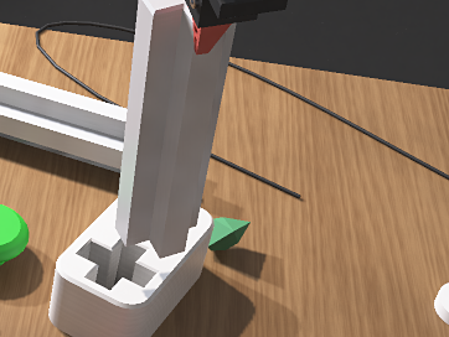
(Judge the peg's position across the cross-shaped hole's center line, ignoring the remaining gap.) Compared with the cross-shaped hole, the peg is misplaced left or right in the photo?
Right

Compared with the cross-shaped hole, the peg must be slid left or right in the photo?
Left

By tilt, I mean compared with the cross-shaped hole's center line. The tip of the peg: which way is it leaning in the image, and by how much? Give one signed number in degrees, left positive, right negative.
-3°

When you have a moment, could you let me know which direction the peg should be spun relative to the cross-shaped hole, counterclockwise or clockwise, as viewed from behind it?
Counterclockwise

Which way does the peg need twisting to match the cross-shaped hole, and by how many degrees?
Counterclockwise, 36°

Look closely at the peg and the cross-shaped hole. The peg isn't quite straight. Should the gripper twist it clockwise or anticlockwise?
anticlockwise

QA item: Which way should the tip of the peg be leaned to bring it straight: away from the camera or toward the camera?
The tip should be leaned 11° toward the camera.

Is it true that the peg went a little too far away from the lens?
Yes

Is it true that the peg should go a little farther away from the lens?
No

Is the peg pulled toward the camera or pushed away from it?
pushed
